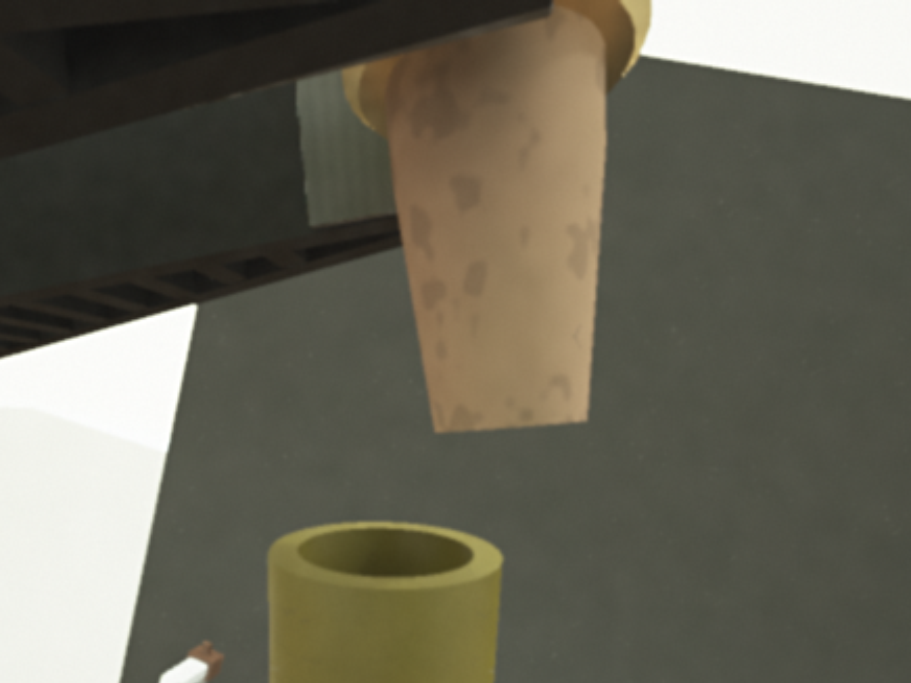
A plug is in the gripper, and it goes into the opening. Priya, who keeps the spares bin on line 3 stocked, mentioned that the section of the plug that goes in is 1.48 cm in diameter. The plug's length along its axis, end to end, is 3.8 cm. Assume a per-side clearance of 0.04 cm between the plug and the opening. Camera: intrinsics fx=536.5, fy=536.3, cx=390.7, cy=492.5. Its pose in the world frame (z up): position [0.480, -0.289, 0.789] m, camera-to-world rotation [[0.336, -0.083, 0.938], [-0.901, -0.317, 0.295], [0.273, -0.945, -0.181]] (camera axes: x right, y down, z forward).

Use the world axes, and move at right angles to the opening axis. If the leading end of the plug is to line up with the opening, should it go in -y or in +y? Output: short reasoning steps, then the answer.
Move right ≈ -9.5 mm, along [0.24, -0.94, 0.24]
Move away from the camera ≈ 4.1 mm, along [0.97, 0.25, 0.01]
y: -9.5 × -0.94 + 4.1 × 0.25 = 10.0 mm
=> +y
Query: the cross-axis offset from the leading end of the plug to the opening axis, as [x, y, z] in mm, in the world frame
[1.6, 10.0, -2.3]
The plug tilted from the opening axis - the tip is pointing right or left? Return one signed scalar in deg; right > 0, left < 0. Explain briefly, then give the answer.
Tip at (508, 426)
20 mm back along its center line: (493, 145)
If it were straight, that would be at (528, 137)
The difference has a component of 33.8 px left
At about 14.38 px/mm, that's 33.8 / 14.38 = 2.4 mm
Its tail end leans asin(2.4 / 20) = 7° that way, so its tip points right
=> 7
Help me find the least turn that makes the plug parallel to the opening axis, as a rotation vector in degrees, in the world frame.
[7, -1, 1]
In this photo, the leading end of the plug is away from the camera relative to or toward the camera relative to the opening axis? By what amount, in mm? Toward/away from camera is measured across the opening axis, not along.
Toward, 4.1 mm
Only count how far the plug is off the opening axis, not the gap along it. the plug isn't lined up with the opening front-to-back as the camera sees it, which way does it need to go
back, away from the camera
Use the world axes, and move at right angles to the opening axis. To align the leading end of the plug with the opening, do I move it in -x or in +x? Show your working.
Move right ≈ -9.5 mm, along [0.24, -0.94, 0.24]
Move away from the camera ≈ 4.1 mm, along [0.97, 0.25, 0.01]
x: -9.5 × 0.24 + 4.1 × 0.97 = 1.7 mm
=> +x
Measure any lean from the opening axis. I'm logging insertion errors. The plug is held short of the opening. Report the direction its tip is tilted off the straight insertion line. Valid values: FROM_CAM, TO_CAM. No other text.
TO_CAM
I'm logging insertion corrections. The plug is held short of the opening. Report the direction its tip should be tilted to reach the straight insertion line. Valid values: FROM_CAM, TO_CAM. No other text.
FROM_CAM
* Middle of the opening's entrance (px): (385, 548)
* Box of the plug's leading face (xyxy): [435, 420, 586, 432]
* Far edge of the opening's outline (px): (394, 528)
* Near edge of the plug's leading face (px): (517, 426)
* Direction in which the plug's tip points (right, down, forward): [0.08, 0.99, 0.12]
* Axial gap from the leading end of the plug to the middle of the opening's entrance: 11.4 mm
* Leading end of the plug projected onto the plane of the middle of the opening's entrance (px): (498, 569)
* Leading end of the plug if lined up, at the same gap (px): (390, 419)
